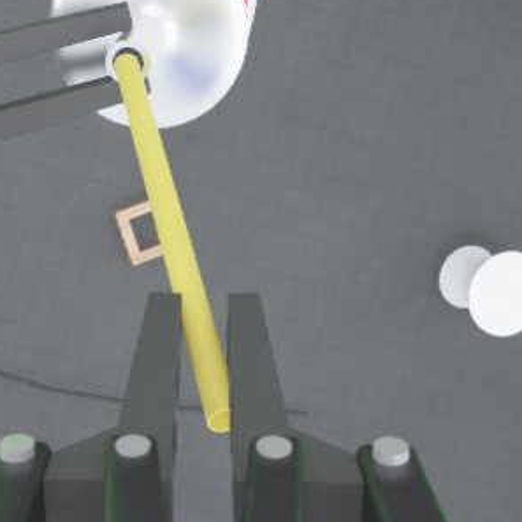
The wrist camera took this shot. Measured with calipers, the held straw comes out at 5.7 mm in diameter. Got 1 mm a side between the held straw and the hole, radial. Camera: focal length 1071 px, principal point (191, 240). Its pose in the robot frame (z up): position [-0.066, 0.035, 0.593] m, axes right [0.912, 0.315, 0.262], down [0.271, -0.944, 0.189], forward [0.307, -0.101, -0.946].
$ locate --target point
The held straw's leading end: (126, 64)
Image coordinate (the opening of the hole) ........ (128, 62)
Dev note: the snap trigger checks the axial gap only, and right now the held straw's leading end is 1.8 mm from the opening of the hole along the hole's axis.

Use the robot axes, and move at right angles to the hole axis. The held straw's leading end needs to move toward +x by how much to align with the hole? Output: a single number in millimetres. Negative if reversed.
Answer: 0.2

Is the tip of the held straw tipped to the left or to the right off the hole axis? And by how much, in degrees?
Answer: left, 16°

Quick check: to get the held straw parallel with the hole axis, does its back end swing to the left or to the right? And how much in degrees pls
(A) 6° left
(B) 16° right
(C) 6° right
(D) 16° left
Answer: D

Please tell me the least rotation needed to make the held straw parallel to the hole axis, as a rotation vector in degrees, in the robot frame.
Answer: [-10, -20, -10]

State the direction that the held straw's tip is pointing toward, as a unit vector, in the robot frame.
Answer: [-0.13, 0.48, -0.87]

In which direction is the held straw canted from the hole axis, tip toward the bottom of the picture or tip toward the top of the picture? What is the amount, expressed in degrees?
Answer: up, 18°

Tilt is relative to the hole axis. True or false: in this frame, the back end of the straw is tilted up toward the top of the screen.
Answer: False

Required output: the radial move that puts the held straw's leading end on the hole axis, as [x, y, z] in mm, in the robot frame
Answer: [0.2, 0.0, 0.1]

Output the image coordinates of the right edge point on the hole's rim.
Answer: (143, 62)

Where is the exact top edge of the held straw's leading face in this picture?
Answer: (126, 53)

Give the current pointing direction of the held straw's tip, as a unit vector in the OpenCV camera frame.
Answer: [-0.19, -0.65, 0.73]

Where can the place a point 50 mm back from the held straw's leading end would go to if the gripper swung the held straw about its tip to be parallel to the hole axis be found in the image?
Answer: (88, 124)

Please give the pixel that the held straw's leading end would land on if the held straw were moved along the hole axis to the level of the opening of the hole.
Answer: (127, 62)
